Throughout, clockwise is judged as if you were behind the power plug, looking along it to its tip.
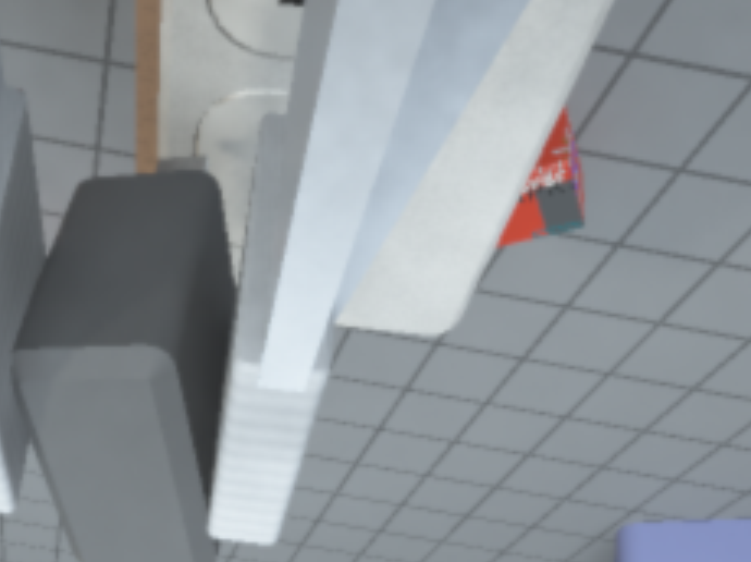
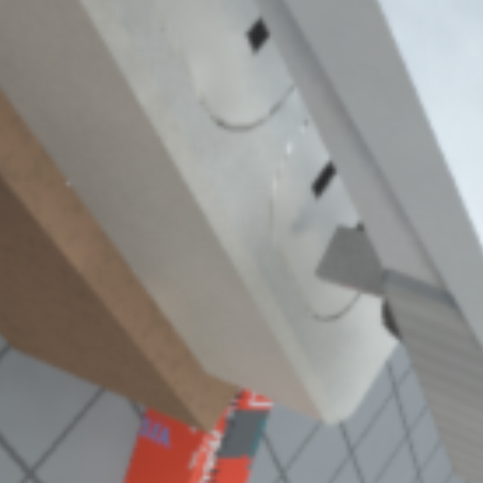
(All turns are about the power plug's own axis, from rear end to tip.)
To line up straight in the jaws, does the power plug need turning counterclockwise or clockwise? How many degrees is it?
Clockwise, 14°
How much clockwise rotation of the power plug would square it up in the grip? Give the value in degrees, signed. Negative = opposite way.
14
